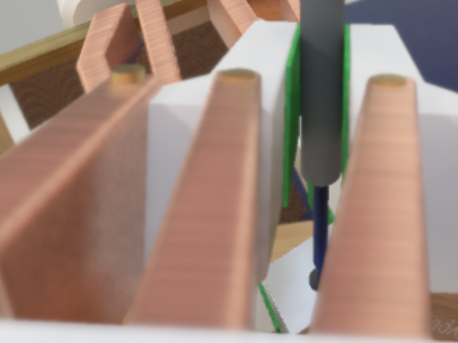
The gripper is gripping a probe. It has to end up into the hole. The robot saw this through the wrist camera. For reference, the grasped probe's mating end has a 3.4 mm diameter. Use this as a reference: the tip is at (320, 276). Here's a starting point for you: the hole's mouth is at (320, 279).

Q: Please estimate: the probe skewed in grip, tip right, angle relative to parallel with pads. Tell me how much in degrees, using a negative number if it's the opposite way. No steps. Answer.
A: 0
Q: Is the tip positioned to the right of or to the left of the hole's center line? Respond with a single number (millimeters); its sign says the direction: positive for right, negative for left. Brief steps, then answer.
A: Tip at (320, 276), hole at (320, 279)
Gap along the axis ≈ 1.5 mm
Pushed straight in, it lands at (320, 278)
Its miss has a component of 0.5 px right
Scale that way ≈ 4.35 px/mm
Offset = 0.5 / 4.35 = 0.1 mm
=> 0.1
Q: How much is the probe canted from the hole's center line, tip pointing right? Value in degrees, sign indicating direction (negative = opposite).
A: -1
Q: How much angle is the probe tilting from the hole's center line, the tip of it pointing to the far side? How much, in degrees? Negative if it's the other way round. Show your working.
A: Tip at (320, 276)
50 mm back along its center line: (321, 102)
If it were straight, that would be at (318, 185)
The difference has a component of 90.6 px to the far side
At about 5.08 px/mm, that's 90.6 / 5.08 = 17.8 mm
Its tail end leans asin(17.8 / 50) = 21° that way, so its tip points to the near side
=> -21
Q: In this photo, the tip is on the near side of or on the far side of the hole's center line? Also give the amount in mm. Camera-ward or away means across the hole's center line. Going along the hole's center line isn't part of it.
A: far side, 0.2 mm
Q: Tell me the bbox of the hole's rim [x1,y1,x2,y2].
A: [308, 267, 331, 292]
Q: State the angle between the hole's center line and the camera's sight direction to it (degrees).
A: 16°
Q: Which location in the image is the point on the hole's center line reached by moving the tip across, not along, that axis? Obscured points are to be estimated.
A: (320, 277)
